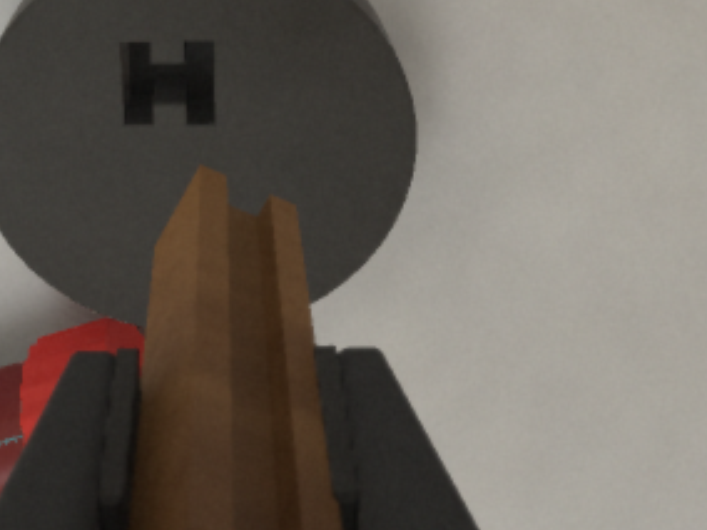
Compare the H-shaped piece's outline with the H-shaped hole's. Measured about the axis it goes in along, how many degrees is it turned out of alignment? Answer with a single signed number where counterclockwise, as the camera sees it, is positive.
-27 degrees
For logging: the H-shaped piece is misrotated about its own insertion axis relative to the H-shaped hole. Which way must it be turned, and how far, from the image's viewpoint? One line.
counterclockwise 27 degrees
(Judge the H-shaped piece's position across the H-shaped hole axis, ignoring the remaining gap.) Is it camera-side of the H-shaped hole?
No.
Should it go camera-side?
Yes.
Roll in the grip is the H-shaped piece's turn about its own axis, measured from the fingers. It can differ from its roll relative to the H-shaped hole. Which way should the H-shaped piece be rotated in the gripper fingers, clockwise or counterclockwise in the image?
Counterclockwise
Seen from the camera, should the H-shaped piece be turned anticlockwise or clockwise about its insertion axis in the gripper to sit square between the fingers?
Anticlockwise
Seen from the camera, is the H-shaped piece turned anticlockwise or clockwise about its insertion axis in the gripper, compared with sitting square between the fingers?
Clockwise
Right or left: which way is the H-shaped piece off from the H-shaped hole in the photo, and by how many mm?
Right, 8.2 mm
